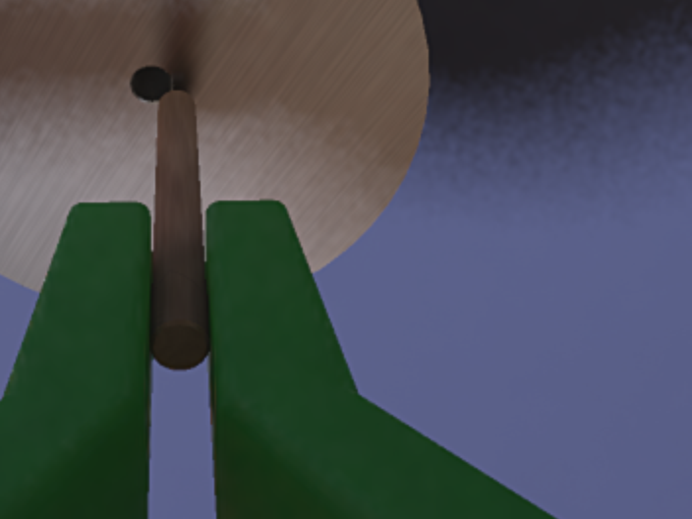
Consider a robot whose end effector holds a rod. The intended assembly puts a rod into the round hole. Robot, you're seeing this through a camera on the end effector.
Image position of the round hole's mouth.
(151, 85)
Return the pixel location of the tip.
(176, 107)
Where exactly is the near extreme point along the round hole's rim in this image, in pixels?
(153, 67)
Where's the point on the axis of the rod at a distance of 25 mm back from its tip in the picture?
(177, 183)
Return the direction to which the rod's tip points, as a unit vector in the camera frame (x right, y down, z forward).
[-0.01, -0.50, 0.87]
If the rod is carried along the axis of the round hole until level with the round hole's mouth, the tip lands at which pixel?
(177, 97)
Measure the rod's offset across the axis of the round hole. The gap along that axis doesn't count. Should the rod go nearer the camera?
Yes
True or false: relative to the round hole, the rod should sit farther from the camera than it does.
False
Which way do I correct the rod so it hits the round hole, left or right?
left
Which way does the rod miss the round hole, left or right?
right
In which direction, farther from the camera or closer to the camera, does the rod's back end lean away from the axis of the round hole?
closer
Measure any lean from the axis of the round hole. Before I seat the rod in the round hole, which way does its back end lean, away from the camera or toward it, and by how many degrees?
Toward the camera, by 14 degrees.
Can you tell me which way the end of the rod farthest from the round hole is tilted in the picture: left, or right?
Right
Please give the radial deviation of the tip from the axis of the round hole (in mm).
4
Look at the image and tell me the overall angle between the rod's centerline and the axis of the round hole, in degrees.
14
